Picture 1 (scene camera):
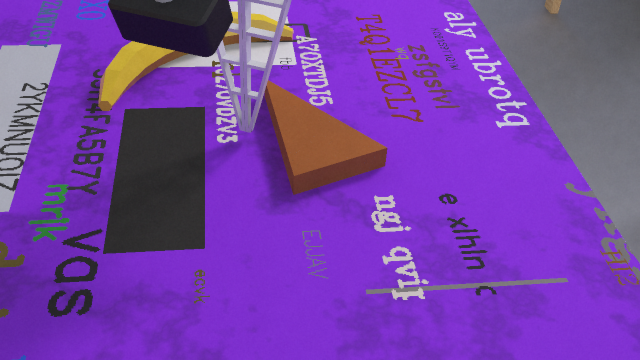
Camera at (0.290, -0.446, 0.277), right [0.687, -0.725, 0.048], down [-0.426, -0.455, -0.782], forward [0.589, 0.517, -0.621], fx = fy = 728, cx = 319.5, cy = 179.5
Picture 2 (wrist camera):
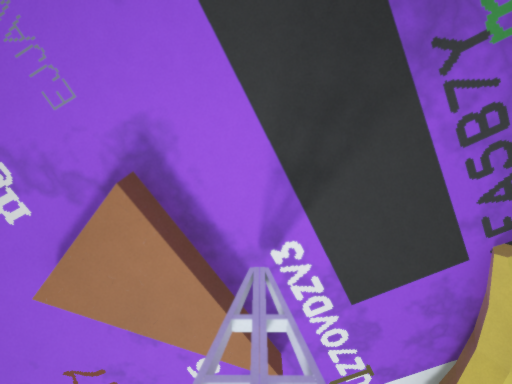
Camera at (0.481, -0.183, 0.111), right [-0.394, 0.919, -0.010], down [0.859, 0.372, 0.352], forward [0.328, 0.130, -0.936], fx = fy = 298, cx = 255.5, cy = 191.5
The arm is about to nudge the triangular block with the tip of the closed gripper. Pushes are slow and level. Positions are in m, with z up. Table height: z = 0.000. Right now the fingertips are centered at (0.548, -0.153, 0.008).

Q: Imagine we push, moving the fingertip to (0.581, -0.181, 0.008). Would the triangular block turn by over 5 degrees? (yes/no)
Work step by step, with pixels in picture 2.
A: The push goes from (259, 271) to (170, 309).
In picture 2, it goes mostly left.
The center of mass is at (156, 285).
The push's line passes below the center of mass.
Pushing left, below the center of mass, turns it clockwise.
Answer: yes
